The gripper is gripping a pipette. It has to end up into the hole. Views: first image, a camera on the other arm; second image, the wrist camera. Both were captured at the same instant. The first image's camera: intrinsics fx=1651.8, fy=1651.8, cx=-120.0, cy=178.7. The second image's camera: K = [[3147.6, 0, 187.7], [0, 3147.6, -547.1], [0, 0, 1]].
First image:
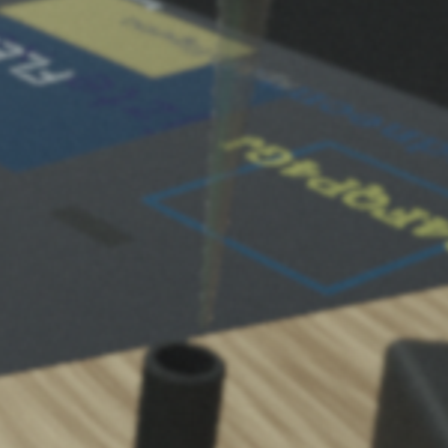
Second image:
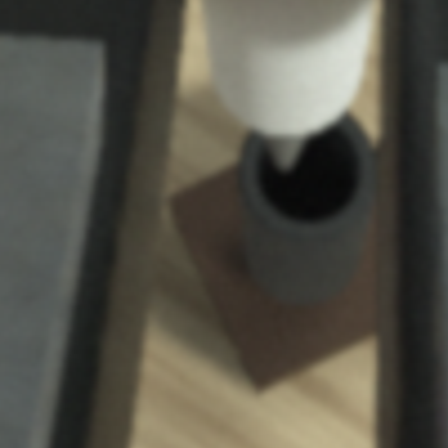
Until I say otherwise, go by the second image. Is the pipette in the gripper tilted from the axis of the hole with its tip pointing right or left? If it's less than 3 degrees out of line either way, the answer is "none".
none

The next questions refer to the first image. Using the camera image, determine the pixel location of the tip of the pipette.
(203, 326)

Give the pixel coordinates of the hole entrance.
(185, 359)

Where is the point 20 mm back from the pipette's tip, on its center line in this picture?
(223, 171)

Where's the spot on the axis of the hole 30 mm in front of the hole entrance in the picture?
(213, 127)

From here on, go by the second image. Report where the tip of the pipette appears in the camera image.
(284, 160)

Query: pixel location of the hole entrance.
(308, 169)

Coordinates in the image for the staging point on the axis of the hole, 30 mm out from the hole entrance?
(312, 107)

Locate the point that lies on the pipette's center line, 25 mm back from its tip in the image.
(284, 107)

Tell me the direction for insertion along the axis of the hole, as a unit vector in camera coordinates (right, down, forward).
[0.03, 0.34, 0.94]

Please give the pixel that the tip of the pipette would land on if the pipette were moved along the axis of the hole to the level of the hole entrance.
(283, 169)

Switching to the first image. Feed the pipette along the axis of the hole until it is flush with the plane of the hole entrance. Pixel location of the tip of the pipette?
(198, 363)
